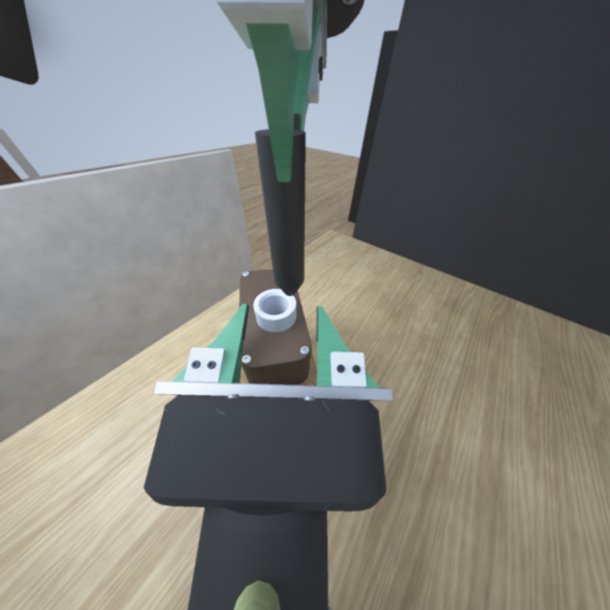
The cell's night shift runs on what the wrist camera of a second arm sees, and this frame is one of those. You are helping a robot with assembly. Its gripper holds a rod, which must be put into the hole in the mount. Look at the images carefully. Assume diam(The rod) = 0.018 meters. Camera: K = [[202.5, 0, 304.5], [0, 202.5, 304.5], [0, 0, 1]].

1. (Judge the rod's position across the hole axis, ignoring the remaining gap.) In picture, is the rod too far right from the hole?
Yes
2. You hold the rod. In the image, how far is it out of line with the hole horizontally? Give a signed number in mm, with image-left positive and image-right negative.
-10.1 mm
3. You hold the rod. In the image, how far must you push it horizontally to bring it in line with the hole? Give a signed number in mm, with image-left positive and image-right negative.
+10.1 mm
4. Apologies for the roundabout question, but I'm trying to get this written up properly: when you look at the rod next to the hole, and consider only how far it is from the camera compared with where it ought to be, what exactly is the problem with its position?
It's too close to the camera
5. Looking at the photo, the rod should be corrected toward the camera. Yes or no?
No
